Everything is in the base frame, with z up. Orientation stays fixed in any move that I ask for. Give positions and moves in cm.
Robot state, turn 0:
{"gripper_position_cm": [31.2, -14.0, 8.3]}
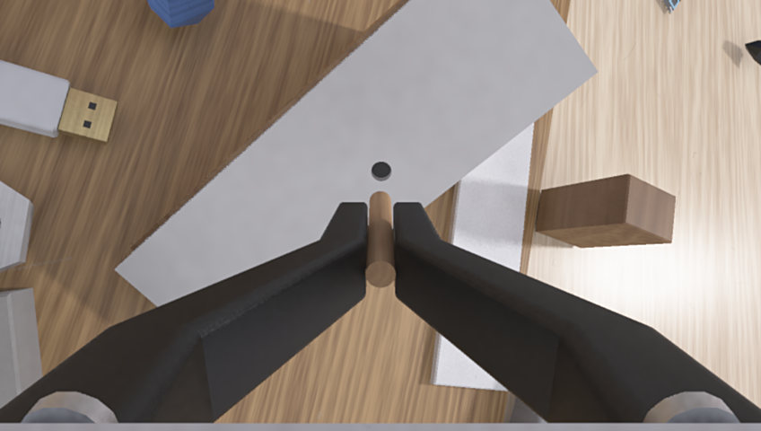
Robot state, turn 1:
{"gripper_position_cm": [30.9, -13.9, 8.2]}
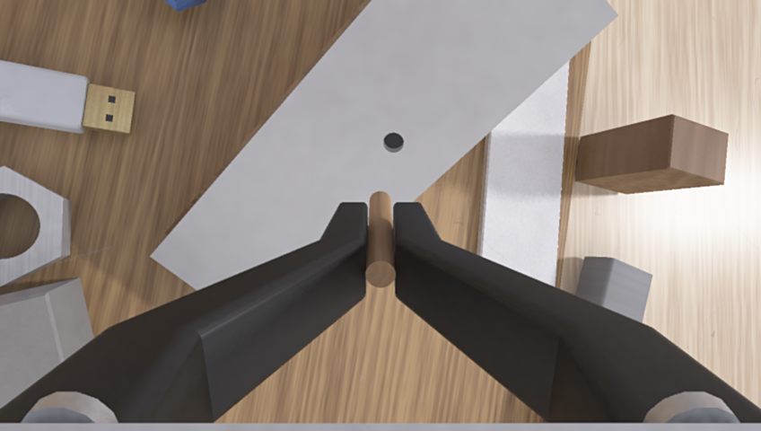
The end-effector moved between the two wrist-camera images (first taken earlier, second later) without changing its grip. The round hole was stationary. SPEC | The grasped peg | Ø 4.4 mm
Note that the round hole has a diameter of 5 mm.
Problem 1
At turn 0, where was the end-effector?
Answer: [31.2, -14.0, 8.3]
